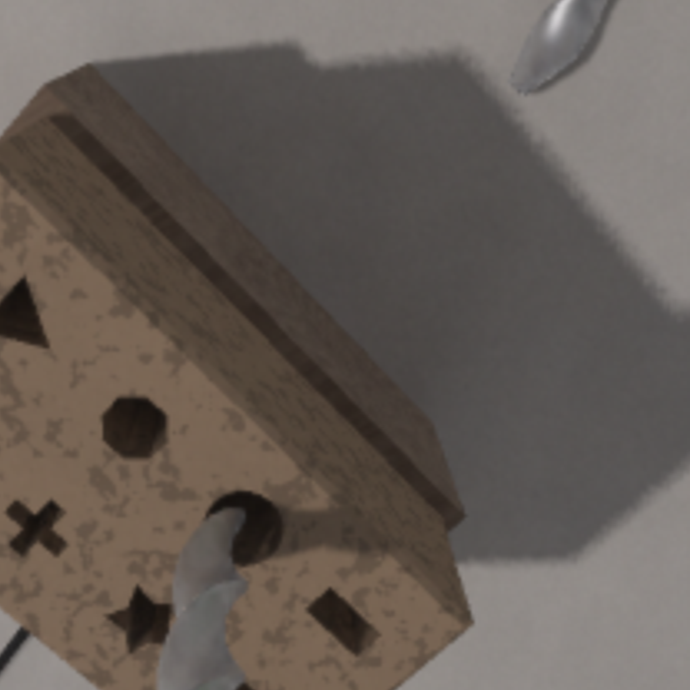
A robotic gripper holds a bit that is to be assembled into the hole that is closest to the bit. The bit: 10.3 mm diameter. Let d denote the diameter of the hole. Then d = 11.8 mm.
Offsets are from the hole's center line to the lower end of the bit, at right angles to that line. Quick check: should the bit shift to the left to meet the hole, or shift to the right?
It should shift to the right.
